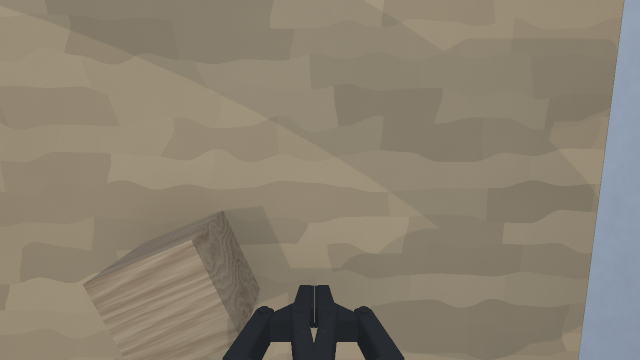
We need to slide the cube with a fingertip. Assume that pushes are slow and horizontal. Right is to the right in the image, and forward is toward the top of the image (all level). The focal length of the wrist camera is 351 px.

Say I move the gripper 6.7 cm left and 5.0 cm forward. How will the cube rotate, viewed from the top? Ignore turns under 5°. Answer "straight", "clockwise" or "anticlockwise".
anticlockwise

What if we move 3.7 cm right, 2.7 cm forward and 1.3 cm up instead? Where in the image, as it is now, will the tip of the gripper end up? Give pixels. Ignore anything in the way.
[394, 252]

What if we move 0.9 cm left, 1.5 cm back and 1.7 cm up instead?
[295, 341]

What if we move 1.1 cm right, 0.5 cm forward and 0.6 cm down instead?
[335, 280]
